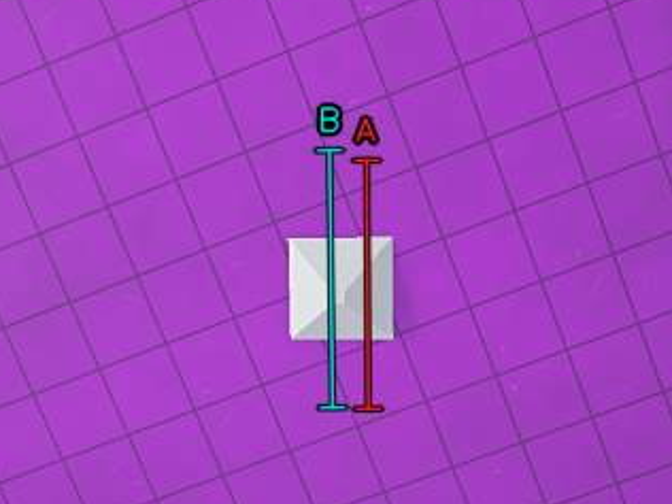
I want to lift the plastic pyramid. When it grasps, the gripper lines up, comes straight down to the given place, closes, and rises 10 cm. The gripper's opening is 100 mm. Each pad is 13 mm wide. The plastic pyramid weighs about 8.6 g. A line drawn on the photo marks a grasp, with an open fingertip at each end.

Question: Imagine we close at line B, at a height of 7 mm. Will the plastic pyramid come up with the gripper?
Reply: No
